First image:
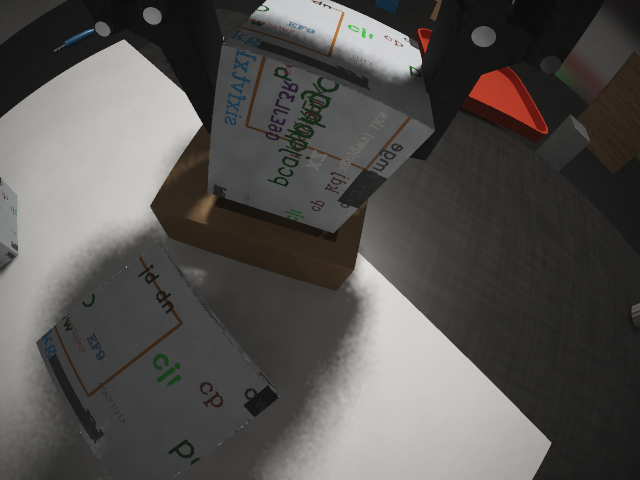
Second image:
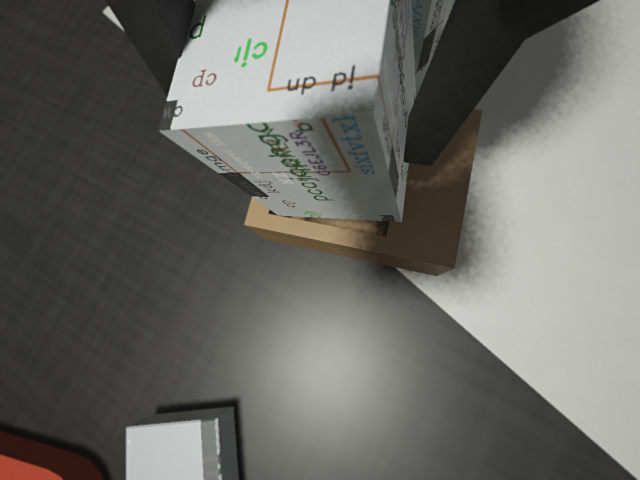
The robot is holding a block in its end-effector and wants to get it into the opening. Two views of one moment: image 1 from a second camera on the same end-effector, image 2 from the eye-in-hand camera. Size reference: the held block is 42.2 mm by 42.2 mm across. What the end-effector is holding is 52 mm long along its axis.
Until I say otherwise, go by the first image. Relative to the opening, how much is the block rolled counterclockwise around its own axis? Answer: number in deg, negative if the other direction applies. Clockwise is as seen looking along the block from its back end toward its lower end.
5
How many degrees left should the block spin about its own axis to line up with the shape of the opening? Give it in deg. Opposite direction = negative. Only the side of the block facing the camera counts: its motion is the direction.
5
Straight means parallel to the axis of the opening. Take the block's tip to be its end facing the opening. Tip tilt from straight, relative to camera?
2° away from the camera.
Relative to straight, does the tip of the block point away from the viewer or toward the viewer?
away
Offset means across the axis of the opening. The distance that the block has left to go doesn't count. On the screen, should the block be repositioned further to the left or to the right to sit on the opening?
It should be repositioned further to the right.
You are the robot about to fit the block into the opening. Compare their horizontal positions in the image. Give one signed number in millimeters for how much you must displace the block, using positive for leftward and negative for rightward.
-2.6 mm
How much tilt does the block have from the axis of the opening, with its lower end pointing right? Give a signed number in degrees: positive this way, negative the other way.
-11
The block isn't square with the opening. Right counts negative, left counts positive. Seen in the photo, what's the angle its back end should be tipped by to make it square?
11°
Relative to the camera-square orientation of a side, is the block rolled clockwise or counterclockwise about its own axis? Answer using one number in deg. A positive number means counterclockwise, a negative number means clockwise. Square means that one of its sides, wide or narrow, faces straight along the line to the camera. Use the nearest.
5
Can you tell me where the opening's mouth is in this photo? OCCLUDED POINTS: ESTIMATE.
(291, 175)
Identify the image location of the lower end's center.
(286, 162)
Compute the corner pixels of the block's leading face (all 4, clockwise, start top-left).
(248, 106), (347, 142), (333, 233), (207, 192)
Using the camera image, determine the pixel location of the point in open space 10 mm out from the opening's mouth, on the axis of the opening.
(294, 157)
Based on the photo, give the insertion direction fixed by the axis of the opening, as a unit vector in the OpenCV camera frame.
[-0.17, 0.43, 0.88]
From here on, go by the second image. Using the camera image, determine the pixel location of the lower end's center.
(344, 159)
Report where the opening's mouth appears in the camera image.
(338, 168)
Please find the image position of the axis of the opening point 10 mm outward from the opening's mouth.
(335, 154)
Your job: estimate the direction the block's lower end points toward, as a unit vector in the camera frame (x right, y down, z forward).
[0.35, 0.22, 0.91]
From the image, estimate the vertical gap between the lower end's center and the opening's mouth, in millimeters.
6.6
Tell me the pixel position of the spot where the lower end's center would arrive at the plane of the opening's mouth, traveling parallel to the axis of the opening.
(345, 168)
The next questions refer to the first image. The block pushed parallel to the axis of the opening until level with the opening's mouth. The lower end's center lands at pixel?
(284, 174)
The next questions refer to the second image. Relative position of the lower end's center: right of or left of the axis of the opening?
Right
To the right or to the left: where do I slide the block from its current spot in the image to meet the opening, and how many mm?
To the left, 2.6 mm
